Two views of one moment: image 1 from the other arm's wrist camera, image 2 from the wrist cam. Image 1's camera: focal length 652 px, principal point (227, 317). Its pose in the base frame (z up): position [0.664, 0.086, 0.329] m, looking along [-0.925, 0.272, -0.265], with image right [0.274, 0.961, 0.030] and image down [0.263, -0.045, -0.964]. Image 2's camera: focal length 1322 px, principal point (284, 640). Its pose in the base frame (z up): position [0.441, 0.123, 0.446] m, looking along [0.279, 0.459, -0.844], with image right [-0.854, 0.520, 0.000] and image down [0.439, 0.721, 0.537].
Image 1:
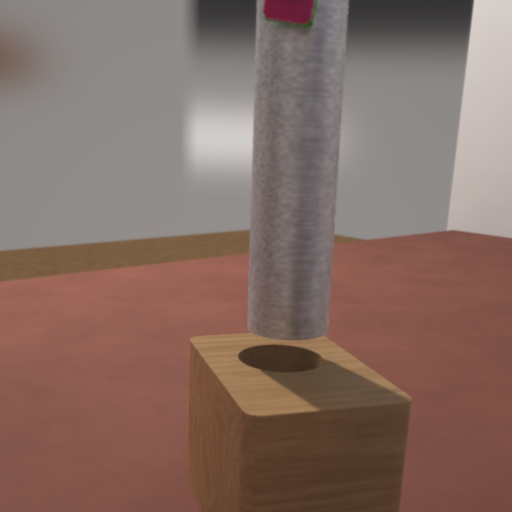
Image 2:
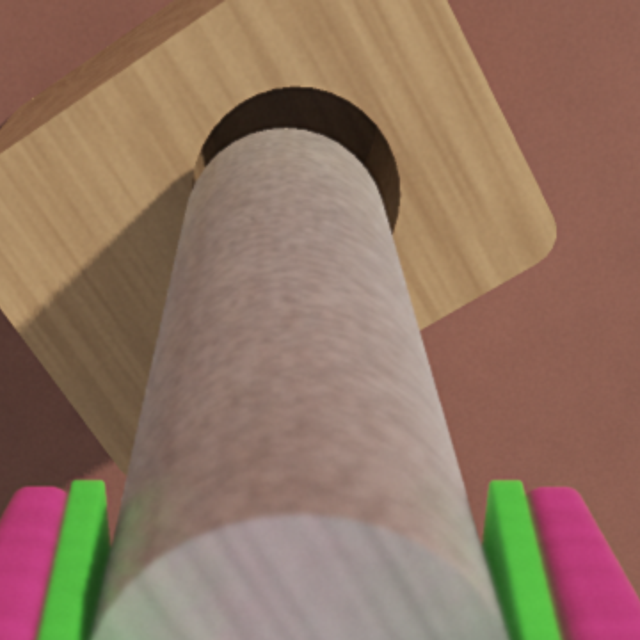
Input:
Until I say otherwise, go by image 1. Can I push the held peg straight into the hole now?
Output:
Not yet. Shift the held peg 1.8 mm left and 1.9 mm away from the camera. Then slide it straight in.
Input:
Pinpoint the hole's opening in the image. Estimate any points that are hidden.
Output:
(280, 357)
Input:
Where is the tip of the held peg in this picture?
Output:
(287, 328)
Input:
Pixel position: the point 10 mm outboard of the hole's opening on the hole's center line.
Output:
(281, 329)
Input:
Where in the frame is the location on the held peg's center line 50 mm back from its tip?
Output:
(294, 177)
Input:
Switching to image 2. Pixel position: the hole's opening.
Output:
(295, 198)
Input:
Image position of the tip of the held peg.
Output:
(285, 235)
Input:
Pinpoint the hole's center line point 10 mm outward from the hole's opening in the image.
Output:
(296, 217)
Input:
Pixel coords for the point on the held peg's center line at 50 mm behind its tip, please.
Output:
(288, 366)
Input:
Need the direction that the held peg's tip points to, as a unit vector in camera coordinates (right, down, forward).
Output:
[-0.01, -0.53, 0.85]
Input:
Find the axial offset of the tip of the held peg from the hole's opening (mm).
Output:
11.0 mm
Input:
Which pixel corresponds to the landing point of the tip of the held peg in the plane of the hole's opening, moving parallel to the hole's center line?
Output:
(284, 213)
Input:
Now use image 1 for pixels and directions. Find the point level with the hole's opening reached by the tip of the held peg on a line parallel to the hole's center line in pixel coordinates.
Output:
(285, 359)
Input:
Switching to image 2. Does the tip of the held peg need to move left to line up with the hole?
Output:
no
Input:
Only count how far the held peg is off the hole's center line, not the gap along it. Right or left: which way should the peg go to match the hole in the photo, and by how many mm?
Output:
Right, 1.5 mm
